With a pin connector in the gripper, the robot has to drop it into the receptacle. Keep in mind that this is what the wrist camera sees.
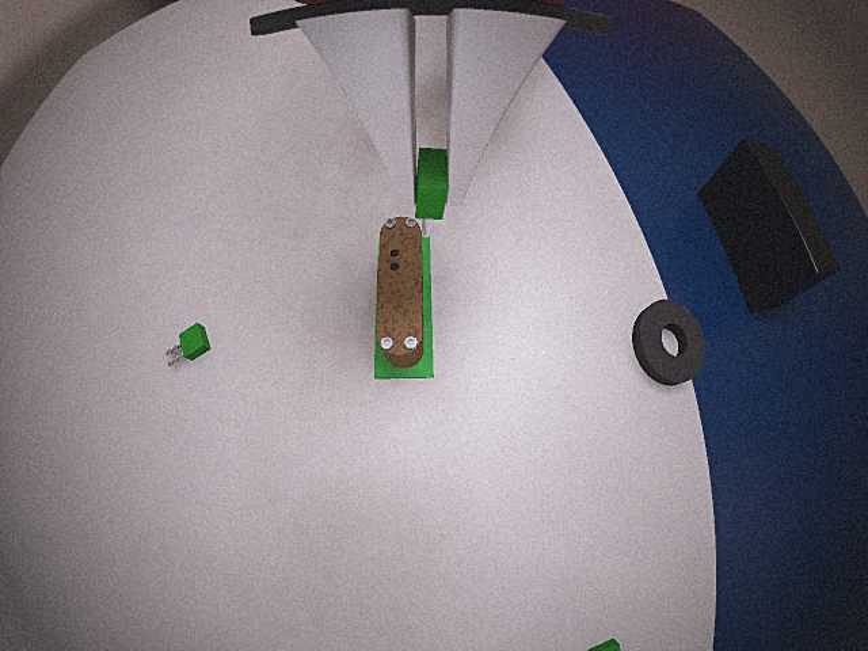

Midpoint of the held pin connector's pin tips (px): (425, 225)
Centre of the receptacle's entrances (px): (394, 259)
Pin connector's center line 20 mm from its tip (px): (429, 192)
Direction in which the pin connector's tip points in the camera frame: [-0.09, 0.31, 0.95]
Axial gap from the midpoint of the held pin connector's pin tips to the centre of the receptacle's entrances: 47 mm
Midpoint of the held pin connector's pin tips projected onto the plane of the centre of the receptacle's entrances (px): (426, 280)
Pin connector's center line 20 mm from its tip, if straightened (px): (424, 191)
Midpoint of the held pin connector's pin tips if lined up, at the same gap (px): (384, 201)
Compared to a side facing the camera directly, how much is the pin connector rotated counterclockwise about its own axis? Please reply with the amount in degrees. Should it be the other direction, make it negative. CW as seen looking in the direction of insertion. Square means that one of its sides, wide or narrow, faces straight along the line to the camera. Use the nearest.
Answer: 6
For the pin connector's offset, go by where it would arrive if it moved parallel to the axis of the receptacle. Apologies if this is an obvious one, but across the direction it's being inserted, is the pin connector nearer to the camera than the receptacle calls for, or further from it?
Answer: nearer
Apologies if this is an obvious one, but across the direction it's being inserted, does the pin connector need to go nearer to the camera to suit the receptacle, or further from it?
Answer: further
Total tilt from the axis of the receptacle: 5°
